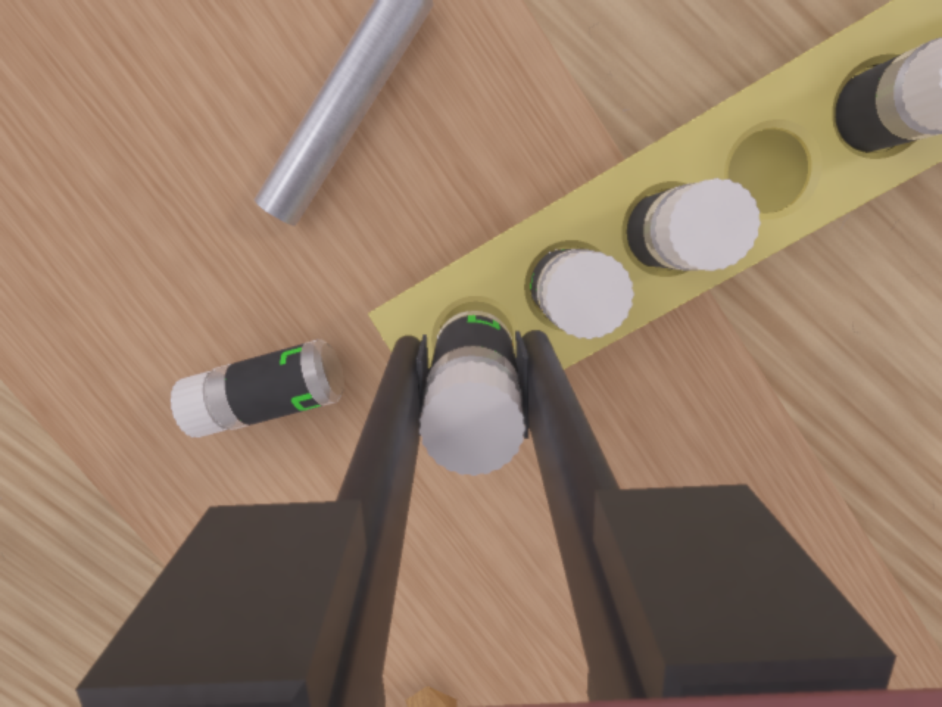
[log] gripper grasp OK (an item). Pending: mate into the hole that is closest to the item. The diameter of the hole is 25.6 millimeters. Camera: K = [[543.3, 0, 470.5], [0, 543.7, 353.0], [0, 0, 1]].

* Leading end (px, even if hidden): (474, 346)
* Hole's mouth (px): (475, 340)
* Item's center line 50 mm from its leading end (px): (472, 417)
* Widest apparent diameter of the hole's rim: 77 px
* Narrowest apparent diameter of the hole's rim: 75 px
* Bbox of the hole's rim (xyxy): [437, 302, 513, 377]
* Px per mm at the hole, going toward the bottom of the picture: 3.0
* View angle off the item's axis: 19°
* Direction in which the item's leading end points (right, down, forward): [0.02, -0.33, 0.94]
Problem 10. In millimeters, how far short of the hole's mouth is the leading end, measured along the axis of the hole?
Hard to tell when looking along the axis: probably 0 to 16 mm. A look from the side would settle it.
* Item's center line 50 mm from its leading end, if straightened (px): (468, 386)
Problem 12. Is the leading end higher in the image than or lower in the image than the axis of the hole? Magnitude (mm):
0 mm
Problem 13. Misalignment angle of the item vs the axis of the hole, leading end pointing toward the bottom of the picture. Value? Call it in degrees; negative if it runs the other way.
-9
